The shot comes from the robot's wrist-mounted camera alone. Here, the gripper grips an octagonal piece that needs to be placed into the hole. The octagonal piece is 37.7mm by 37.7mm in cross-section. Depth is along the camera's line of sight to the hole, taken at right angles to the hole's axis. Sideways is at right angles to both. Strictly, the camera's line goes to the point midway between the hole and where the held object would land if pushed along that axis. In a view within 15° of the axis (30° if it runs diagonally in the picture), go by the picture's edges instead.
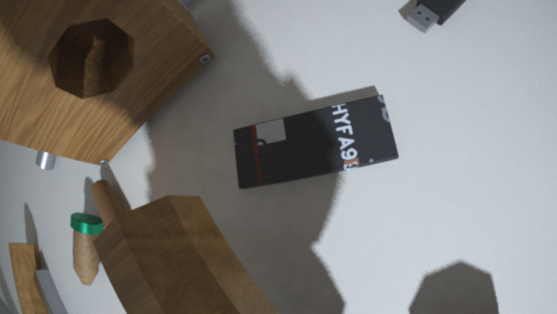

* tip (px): (149, 226)
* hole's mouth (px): (92, 62)
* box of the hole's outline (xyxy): [48, 19, 134, 98]
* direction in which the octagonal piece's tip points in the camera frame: [-0.59, -0.75, 0.30]
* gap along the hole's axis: 73 mm
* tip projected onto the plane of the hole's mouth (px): (106, 78)
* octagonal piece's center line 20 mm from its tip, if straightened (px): (177, 282)
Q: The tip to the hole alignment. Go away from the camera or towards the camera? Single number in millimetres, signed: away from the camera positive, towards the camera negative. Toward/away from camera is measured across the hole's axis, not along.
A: -11
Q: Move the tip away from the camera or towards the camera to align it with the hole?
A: towards
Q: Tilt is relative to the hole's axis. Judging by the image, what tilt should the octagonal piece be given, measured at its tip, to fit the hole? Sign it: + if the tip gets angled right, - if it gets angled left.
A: 2°
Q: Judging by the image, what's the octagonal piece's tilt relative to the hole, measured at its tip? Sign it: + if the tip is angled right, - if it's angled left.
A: -2°
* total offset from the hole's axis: 12 mm
